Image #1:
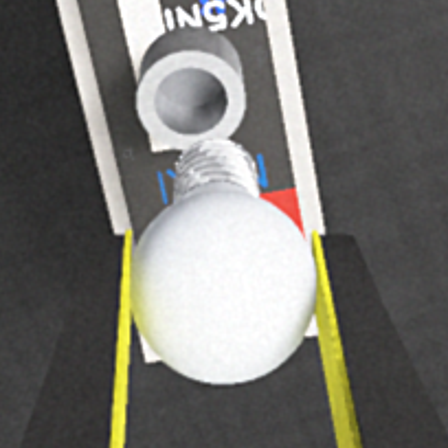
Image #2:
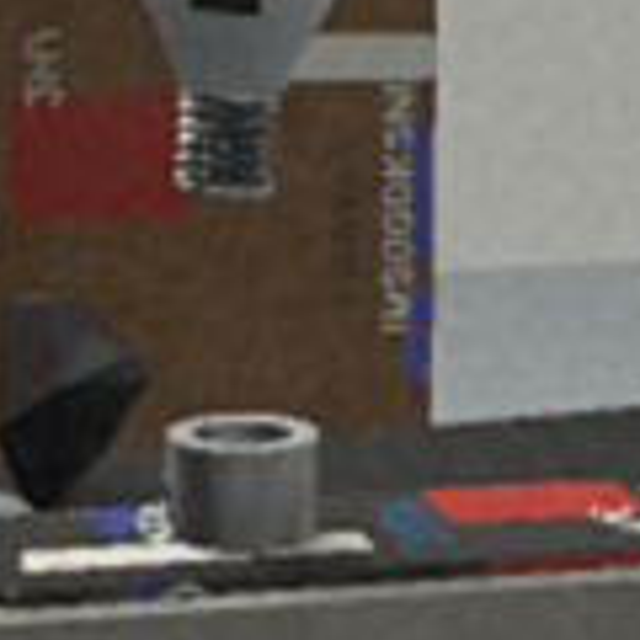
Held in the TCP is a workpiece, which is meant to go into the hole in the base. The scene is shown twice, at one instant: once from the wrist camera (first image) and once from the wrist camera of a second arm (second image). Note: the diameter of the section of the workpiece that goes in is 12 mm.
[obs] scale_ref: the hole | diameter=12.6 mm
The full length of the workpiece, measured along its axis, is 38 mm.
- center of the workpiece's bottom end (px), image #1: x=215, y=172
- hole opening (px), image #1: x=191, y=101
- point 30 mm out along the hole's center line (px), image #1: x=192, y=185
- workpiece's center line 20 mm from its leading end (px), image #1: x=220, y=255
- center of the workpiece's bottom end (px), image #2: x=224, y=189
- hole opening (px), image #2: x=243, y=432
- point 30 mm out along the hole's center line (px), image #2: x=238, y=187
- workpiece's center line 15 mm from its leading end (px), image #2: x=231, y=61
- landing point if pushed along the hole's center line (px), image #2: x=229, y=426
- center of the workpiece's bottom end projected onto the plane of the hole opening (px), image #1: x=210, y=92

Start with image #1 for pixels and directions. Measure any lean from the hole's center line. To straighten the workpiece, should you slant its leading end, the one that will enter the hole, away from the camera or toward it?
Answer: away

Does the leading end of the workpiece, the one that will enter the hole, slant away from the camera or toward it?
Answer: toward

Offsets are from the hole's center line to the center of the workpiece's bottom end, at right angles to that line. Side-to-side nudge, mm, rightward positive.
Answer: -3.3 mm

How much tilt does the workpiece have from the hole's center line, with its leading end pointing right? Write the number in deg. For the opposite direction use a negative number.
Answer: 0

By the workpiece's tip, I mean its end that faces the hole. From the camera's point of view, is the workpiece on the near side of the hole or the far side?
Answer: The near side.

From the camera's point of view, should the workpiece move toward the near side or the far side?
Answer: Toward the far side.

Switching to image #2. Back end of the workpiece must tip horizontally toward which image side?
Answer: Left

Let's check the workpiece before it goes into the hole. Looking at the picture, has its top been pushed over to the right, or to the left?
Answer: Right

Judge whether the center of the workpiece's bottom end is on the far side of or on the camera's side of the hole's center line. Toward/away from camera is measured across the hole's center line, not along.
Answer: far side

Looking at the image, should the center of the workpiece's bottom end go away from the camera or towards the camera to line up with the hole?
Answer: towards
